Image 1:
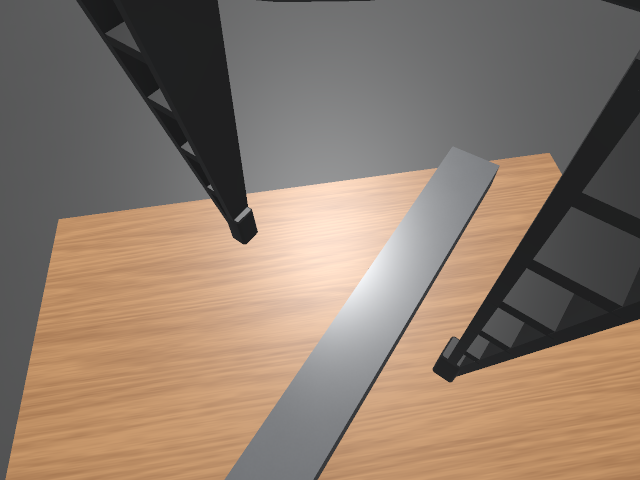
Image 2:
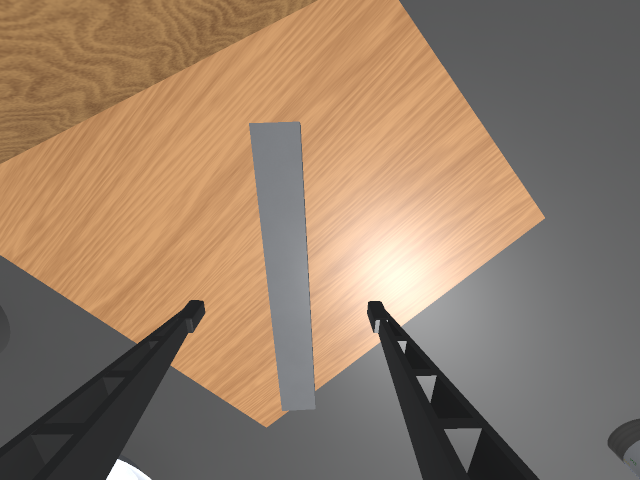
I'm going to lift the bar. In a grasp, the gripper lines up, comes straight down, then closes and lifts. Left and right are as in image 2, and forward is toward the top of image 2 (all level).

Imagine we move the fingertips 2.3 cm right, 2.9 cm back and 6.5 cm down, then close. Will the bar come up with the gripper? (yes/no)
no
